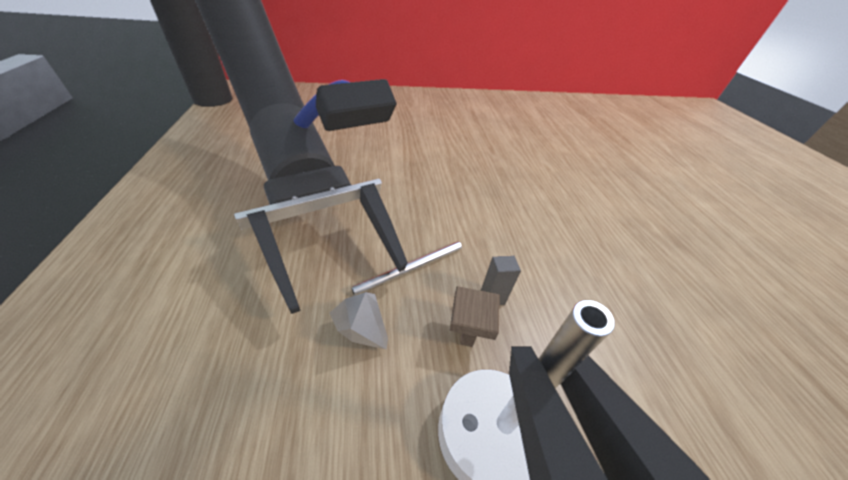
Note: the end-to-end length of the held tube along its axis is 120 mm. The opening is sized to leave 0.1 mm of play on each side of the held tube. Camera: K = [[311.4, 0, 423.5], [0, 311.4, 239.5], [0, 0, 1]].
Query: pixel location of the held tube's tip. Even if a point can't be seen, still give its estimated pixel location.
(505, 423)
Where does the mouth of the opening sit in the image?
(470, 422)
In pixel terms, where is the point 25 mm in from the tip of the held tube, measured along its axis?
(515, 411)
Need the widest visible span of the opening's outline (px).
19
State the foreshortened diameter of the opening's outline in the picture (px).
16
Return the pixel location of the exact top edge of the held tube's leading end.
(504, 413)
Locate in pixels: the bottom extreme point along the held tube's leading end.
(507, 434)
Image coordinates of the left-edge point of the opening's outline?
(462, 422)
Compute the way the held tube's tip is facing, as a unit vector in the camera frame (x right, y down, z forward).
[0.01, 0.67, 0.74]
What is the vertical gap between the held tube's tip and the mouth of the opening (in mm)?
30.4
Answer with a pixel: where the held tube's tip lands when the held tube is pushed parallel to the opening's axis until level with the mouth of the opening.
(492, 437)
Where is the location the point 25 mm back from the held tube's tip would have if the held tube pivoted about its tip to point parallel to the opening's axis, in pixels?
(519, 408)
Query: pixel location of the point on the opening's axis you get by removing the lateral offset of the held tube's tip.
(480, 406)
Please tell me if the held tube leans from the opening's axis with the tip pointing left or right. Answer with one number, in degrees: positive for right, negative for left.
5
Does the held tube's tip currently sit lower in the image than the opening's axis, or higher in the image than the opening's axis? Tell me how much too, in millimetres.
8.1 mm lower
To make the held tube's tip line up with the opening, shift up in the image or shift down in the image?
Up
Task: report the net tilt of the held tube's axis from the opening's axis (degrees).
6
